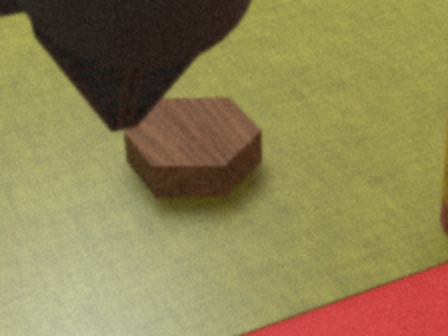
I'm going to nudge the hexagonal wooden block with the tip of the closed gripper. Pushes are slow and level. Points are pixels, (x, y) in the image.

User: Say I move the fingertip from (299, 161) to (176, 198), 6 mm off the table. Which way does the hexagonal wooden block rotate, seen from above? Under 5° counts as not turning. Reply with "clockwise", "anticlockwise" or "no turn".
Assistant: clockwise
